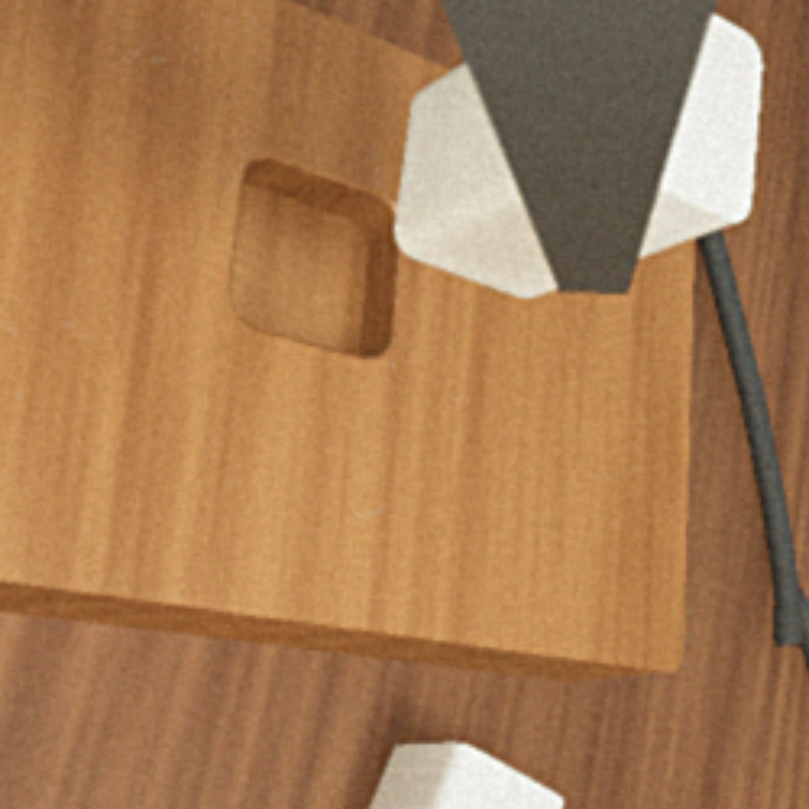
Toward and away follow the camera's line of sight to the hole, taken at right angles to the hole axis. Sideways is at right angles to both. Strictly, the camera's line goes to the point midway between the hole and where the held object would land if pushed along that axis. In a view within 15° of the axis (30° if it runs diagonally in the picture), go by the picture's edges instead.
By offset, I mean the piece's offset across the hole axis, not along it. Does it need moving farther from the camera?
No.
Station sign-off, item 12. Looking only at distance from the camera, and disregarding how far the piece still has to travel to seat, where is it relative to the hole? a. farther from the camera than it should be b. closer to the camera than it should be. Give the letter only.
a
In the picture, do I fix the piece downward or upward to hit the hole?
Fix it upward in the picture.
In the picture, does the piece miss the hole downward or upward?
It misses downward in the picture.
